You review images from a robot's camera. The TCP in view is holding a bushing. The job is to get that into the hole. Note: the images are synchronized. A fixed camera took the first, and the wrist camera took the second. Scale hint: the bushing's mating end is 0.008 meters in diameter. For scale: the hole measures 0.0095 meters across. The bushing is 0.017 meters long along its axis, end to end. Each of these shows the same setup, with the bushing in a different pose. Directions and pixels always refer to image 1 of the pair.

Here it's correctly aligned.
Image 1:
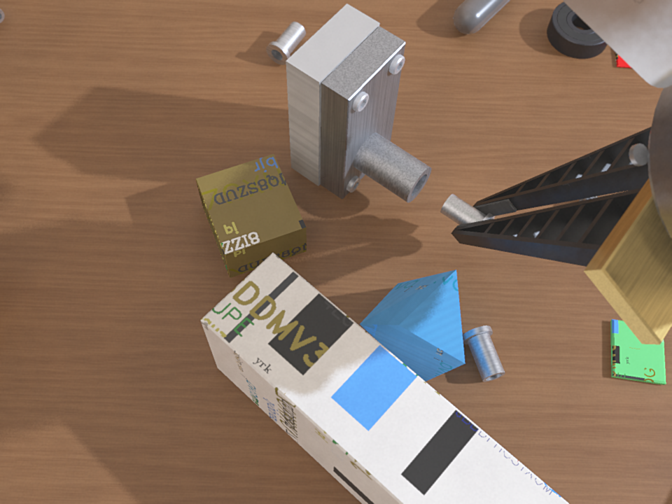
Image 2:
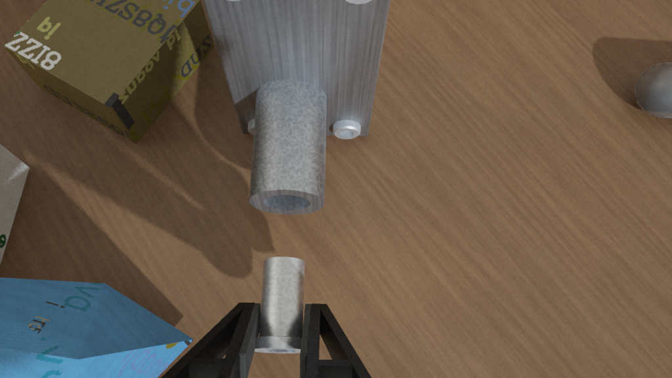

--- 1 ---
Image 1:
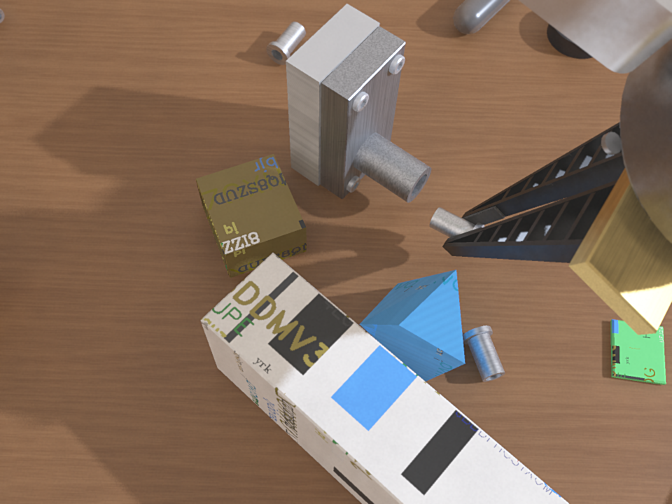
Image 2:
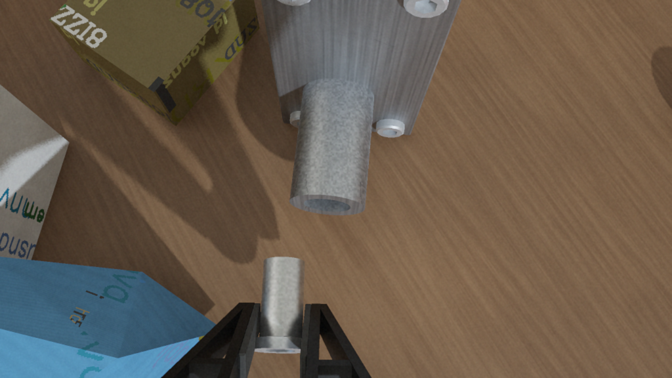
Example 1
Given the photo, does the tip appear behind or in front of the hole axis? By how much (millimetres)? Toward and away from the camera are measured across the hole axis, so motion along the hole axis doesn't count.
In front, 3.3 mm
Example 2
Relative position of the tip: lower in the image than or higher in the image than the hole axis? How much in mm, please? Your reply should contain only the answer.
Lower, 6.4 mm
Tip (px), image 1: (435, 217)
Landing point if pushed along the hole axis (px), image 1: (407, 198)
